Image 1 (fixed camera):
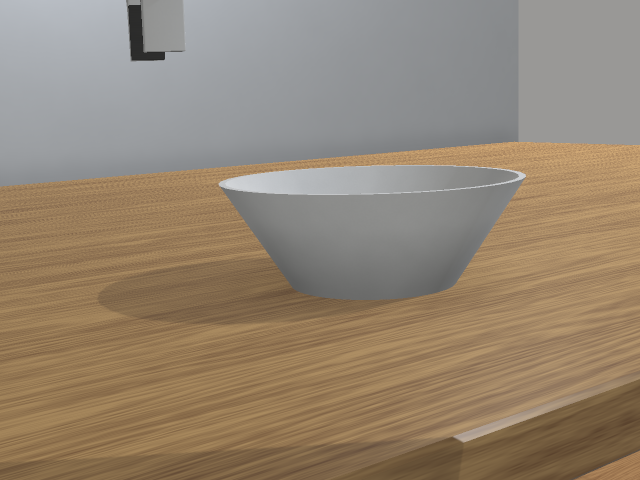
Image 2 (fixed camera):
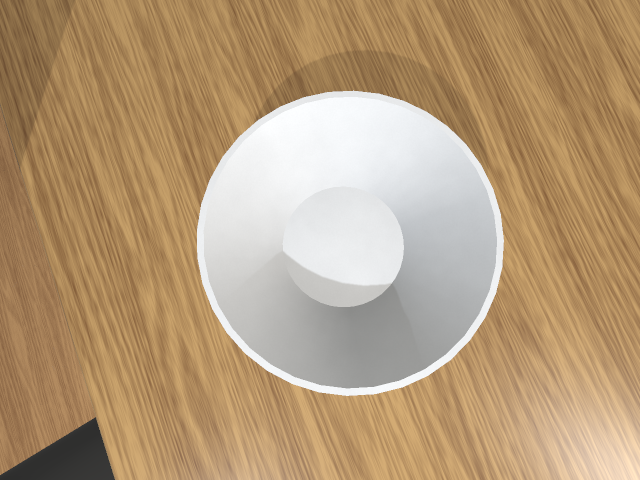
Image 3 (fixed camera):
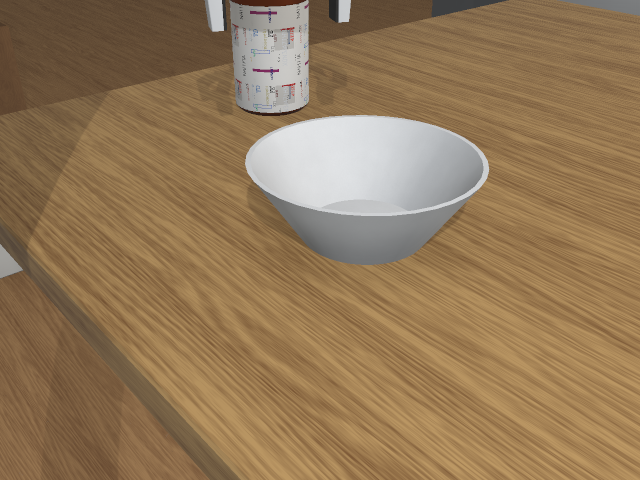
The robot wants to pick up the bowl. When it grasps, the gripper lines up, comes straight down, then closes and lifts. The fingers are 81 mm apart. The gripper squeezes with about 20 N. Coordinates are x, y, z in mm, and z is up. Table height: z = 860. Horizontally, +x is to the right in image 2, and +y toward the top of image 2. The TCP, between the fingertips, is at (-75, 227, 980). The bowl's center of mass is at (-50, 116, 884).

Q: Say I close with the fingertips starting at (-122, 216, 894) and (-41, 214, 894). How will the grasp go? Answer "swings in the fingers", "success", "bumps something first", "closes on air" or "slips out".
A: closes on air
